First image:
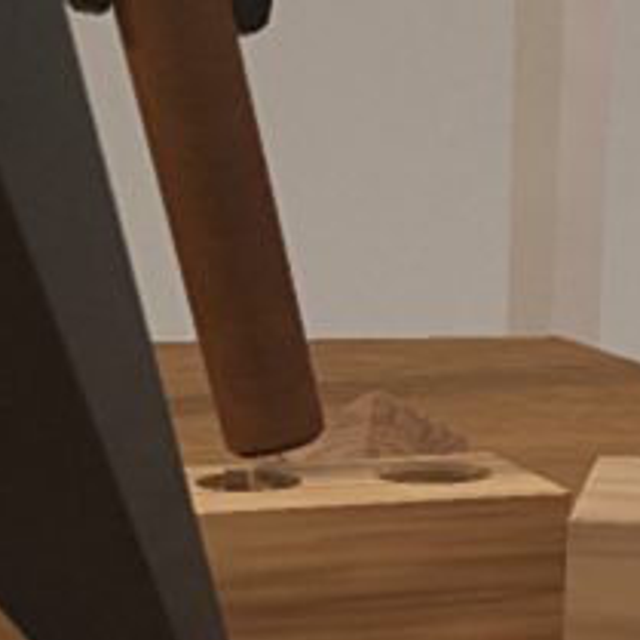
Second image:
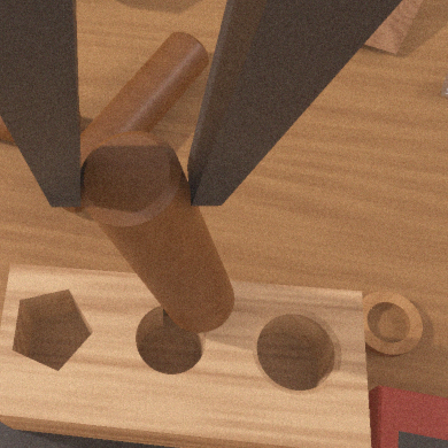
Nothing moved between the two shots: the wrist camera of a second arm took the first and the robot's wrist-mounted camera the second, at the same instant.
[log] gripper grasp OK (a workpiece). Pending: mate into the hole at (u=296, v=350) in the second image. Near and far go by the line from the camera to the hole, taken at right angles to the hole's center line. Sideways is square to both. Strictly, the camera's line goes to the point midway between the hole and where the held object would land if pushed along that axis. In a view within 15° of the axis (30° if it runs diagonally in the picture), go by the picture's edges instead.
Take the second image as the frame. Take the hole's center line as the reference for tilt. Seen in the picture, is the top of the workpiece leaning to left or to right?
left

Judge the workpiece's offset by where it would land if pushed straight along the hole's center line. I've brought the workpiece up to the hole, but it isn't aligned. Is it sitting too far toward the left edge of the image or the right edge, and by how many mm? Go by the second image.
The left edge, 35 mm
